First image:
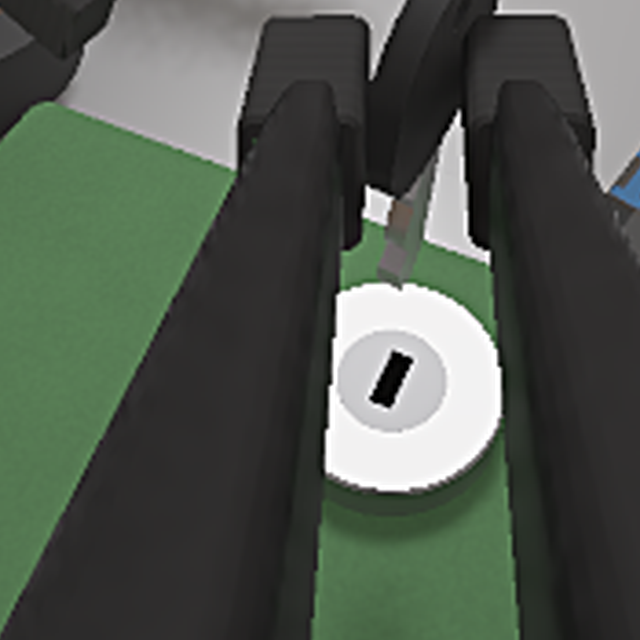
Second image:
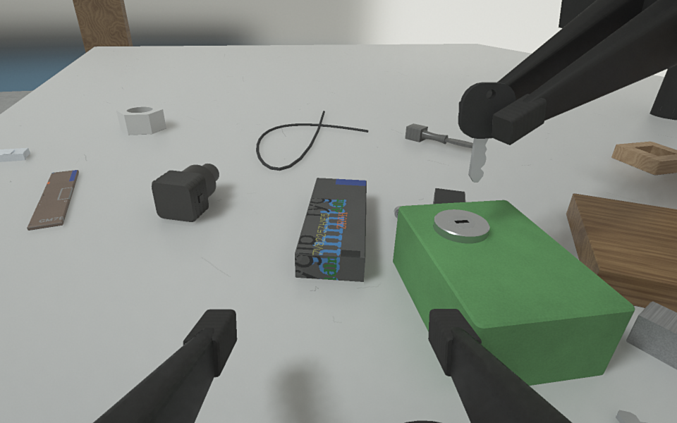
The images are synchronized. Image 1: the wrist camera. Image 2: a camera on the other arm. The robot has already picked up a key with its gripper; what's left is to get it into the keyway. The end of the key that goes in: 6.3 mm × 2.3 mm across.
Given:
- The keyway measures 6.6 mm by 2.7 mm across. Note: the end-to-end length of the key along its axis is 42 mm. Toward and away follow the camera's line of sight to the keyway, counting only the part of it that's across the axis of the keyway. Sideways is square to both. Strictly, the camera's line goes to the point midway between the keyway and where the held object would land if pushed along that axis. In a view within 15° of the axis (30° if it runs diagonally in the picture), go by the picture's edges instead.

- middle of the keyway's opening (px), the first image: x=391, y=379
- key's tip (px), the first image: x=395, y=280
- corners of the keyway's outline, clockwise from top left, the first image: x=392, y=349, x=414, y=358, x=390, y=410, x=368, y=400
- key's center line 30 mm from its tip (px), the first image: x=434, y=66
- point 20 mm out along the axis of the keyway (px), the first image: x=401, y=256
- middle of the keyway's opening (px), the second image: x=461, y=221
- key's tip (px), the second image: x=475, y=181
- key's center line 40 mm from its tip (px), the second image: x=490, y=88
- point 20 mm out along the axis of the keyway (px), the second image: x=469, y=182
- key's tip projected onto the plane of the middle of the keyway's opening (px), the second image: x=467, y=220
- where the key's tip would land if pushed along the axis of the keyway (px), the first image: x=385, y=404
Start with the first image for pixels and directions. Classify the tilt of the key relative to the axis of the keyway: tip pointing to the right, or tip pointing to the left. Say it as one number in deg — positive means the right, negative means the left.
-4
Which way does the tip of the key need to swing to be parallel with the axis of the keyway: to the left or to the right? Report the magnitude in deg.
right, 4°
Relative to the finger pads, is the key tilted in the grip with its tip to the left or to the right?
left
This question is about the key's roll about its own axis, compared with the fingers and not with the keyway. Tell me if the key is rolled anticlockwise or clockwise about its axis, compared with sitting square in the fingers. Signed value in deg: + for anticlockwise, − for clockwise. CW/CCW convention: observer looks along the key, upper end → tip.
-26
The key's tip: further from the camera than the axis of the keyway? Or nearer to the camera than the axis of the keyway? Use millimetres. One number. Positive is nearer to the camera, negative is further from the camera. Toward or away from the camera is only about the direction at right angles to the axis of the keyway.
3.0
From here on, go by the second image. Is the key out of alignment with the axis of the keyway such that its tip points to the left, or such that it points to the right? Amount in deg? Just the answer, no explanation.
right, 2°
